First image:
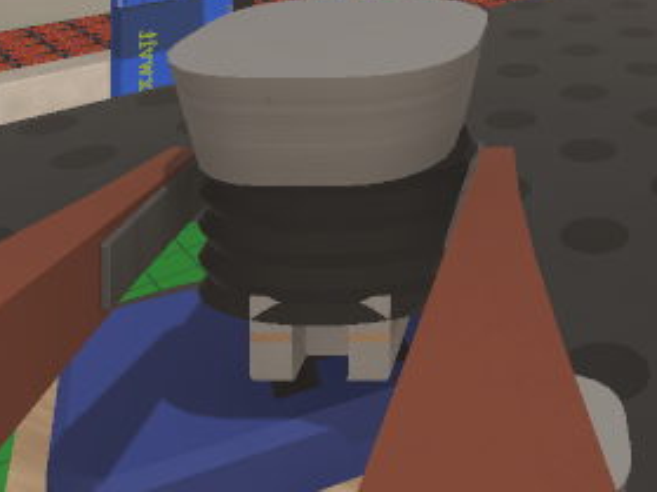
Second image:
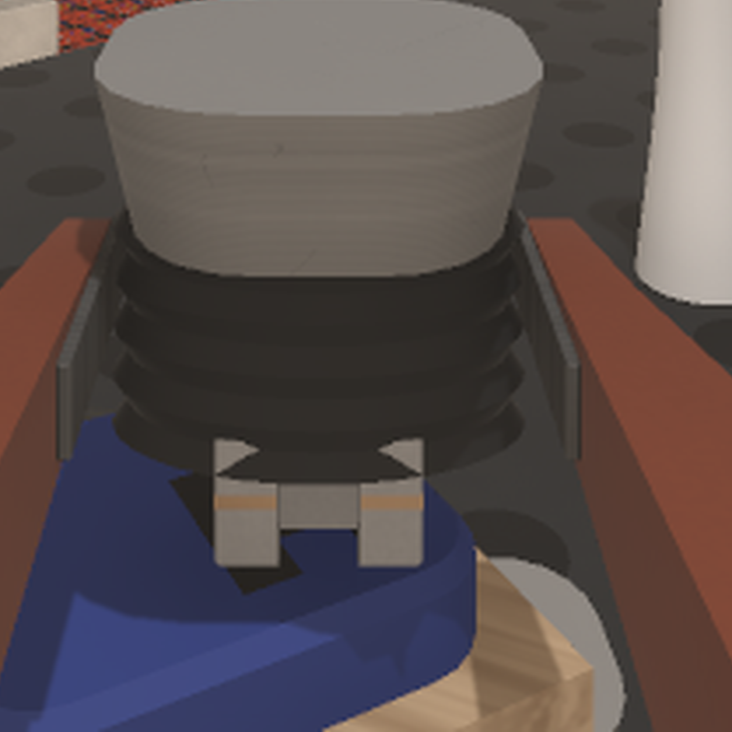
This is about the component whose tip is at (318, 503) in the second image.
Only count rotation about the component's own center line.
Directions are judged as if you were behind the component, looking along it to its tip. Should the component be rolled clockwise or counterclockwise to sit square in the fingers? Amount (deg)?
0°
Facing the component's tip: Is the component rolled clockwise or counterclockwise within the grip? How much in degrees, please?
0°
